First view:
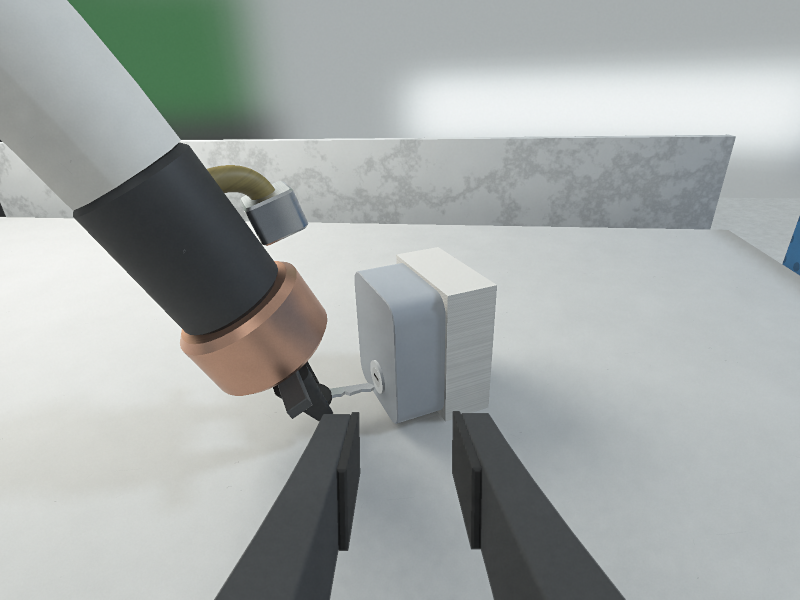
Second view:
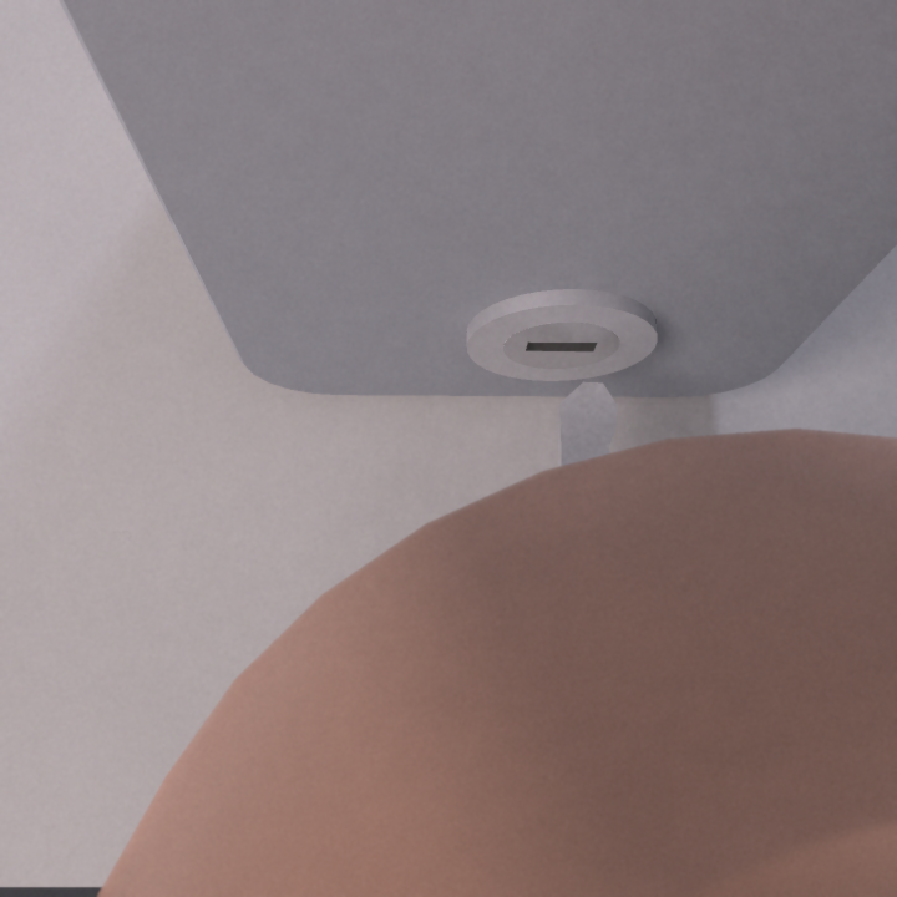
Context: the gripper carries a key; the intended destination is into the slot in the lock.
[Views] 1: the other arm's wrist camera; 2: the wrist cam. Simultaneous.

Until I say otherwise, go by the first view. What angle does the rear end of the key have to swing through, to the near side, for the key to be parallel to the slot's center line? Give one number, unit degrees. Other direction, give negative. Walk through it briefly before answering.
If it were straight, the key would be seen about 75° from end-on
It's seen about 74° from end-on
Its rear end leans 75 - 74 = 1° to the near side, so its tip points to the far side
So: -1
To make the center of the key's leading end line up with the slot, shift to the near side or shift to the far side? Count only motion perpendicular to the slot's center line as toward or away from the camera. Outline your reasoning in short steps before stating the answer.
The first view: tip at (373, 387), slot at (376, 377)
The second view: tip at (591, 387), slot at (561, 346)
Let g be the gap along the axis, d the offset away from the first view's camera, and s the offset downward in the first view
s ≈ 6.1 mm
In the first view it looks 3.2 mm out along the axis: 0.97 g + 0.26 d = 3.2
In the second view it looks 3.6 mm across the axis (right is positive): -0.88 d + 0.48 s = 3.6
Solving: g = 3.5 mm, d = -0.8 mm
So: Far side
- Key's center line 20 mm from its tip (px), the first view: (345, 391)
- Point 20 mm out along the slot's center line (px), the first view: (348, 384)
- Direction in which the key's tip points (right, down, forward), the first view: [0.93, -0.08, 0.35]
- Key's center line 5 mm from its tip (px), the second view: (592, 423)
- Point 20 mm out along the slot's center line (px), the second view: (567, 505)
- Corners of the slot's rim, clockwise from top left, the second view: (527, 341), (597, 342), (593, 351), (525, 350)
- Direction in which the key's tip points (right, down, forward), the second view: [0.04, -0.92, 0.40]
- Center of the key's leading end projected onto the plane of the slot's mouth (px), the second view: (590, 360)
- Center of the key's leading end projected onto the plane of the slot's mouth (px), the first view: (378, 385)
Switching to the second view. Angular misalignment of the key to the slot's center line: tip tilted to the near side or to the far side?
Far side
